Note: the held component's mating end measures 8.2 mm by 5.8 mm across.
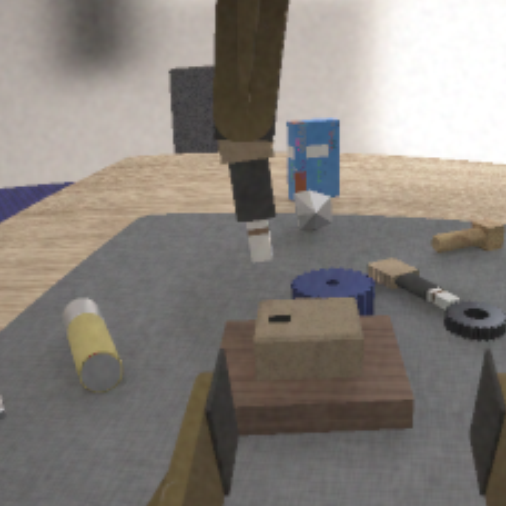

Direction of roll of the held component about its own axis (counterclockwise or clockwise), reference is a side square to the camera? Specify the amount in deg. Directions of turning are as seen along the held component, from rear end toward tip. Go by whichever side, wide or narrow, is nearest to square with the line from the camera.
Hard to tell from this view: somewhere between 40 deg clockwise and 12 deg counterclockwise. I'd look again from closer, or from another side.
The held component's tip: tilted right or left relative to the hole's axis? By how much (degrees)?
right, 5 deg
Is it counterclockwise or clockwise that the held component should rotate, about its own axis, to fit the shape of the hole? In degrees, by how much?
Hard to tell from this view: probably between 30 deg clockwise and 22 deg counterclockwise. A closer look or another angle would help.
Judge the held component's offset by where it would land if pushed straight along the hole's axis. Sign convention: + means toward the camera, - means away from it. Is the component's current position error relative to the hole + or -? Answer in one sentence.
The error is -.
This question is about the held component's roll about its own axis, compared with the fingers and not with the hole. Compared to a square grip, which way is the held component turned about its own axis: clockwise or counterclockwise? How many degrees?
Hard to tell from this view: somewhere between 41 deg clockwise and 11 deg counterclockwise. I'd look again from closer, or from another side.
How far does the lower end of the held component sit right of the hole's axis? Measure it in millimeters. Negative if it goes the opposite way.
-5.7
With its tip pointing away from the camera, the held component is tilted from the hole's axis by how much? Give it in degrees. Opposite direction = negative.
-4
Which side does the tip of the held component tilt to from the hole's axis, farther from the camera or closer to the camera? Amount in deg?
closer, 4 deg
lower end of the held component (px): (262, 259)
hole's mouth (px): (279, 319)
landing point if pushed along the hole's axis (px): (265, 310)
